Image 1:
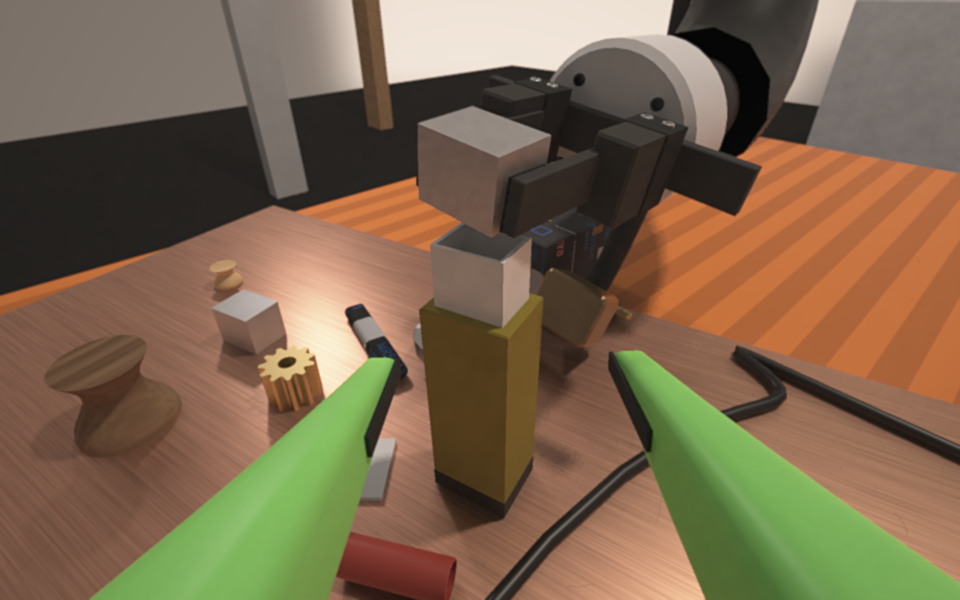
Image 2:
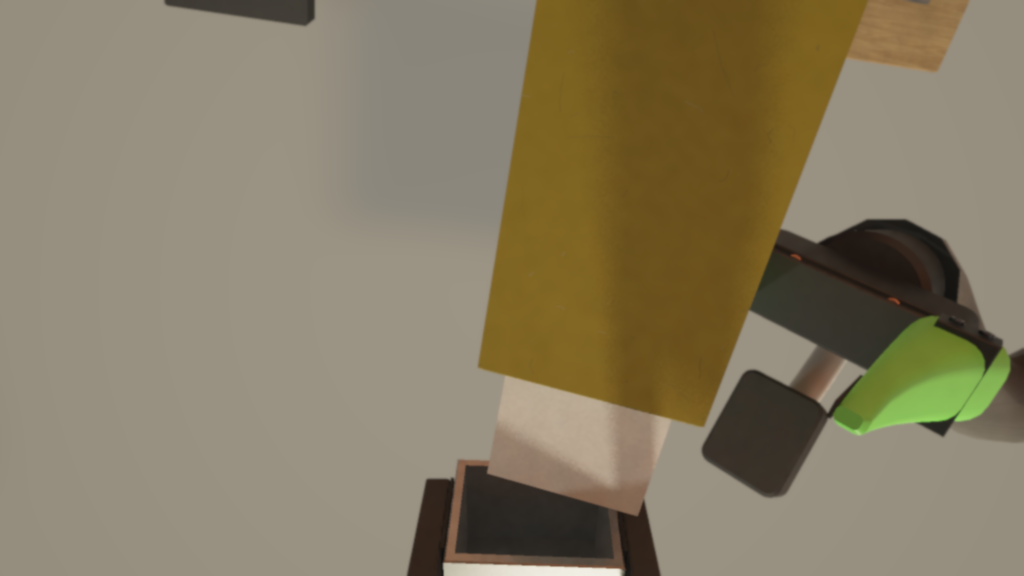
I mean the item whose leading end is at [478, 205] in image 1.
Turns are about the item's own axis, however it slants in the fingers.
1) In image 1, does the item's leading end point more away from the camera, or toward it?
away
